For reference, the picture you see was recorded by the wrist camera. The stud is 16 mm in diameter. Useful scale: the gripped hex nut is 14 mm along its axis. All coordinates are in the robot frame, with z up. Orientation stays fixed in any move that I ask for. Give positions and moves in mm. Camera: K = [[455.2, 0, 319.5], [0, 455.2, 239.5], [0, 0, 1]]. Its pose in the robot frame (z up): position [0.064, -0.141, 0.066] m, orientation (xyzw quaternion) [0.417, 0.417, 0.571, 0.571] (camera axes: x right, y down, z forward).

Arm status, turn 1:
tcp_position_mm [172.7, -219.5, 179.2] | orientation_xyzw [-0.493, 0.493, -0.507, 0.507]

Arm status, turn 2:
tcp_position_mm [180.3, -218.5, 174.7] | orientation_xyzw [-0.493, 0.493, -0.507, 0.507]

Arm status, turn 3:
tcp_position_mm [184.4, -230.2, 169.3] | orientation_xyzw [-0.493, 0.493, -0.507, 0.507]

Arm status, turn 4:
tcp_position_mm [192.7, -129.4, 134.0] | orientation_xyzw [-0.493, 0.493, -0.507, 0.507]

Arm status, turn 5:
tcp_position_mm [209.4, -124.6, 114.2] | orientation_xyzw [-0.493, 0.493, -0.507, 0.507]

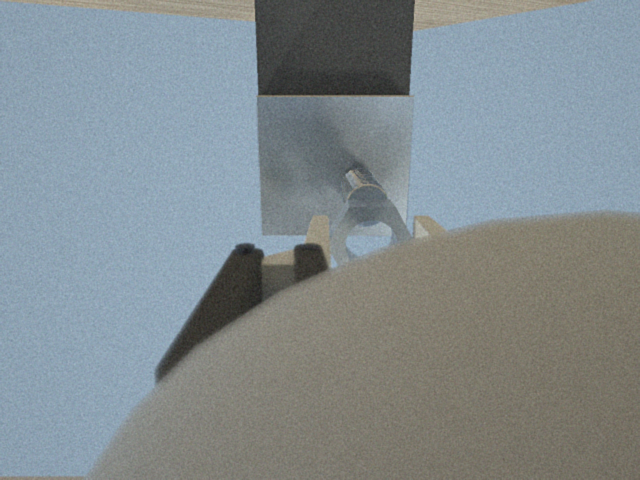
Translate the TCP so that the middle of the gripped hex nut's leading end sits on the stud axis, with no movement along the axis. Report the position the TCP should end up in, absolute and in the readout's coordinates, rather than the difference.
[209.4, -124.9, 103.9]
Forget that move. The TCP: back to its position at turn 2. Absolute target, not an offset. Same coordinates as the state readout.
[180.3, -218.5, 174.7]
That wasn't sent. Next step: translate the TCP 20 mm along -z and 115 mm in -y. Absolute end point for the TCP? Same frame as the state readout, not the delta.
[209.4, -239.6, 94.2]
